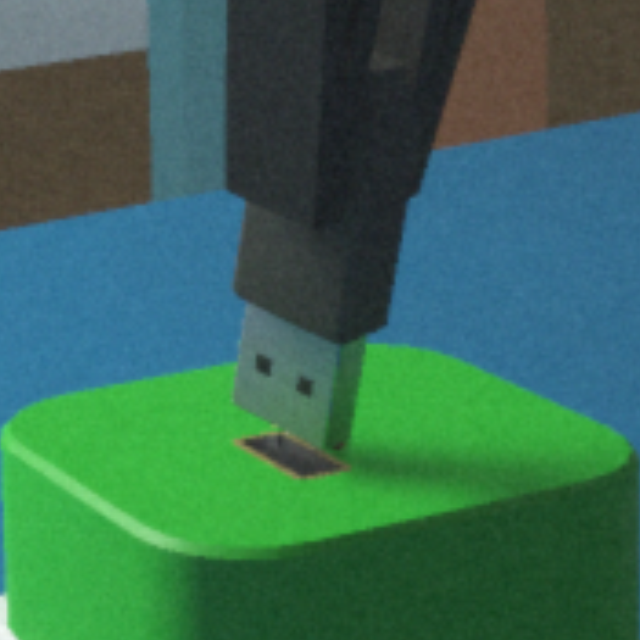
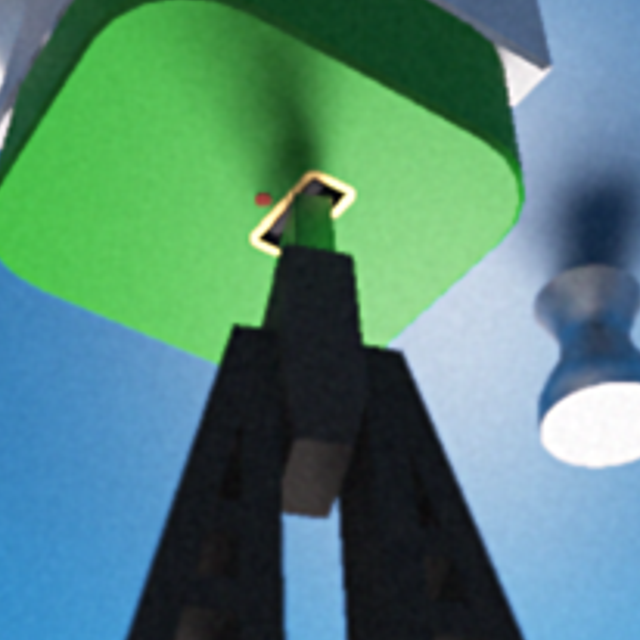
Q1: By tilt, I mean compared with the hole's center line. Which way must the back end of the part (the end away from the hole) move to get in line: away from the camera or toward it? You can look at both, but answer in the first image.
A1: Away from the camera
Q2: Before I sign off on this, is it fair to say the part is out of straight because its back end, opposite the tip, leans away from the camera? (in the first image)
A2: No
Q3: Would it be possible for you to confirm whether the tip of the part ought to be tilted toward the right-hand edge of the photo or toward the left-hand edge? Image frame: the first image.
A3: It ought to be tilted toward the right-hand edge.
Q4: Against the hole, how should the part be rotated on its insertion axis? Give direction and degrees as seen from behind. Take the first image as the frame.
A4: Clockwise 21°
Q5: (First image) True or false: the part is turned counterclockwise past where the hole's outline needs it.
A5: True
